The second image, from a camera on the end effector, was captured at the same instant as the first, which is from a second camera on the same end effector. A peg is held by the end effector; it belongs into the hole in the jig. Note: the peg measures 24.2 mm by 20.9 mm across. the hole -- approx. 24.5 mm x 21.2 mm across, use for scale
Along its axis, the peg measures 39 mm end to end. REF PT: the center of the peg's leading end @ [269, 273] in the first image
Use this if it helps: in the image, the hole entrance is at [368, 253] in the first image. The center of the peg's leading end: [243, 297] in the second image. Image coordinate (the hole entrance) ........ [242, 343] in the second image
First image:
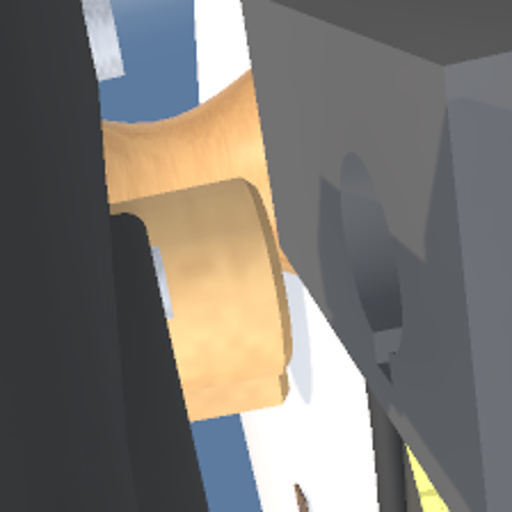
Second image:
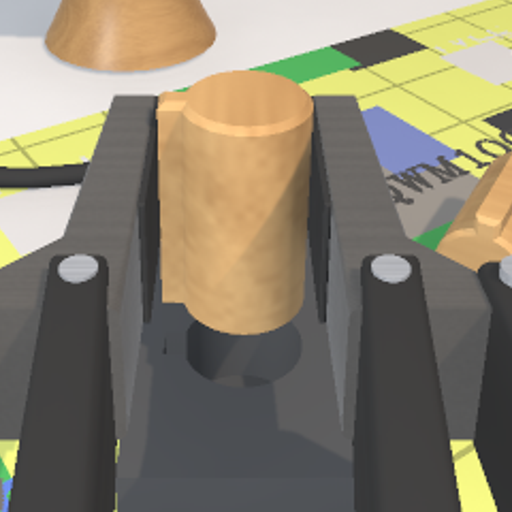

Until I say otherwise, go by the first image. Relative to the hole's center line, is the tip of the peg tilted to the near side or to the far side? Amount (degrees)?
Far side, 1 degree
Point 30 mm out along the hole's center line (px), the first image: [82, 311]
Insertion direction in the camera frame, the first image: [0.97, -0.20, -0.12]
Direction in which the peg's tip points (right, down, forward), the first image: [0.97, -0.20, -0.11]
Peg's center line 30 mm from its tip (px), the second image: [245, 147]
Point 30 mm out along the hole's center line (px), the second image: [244, 200]
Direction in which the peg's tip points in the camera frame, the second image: [-0.01, 0.91, 0.42]
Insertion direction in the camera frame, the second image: [0.00, 0.91, 0.41]
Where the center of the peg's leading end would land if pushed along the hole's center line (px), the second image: [242, 343]
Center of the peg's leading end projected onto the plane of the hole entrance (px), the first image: [368, 253]
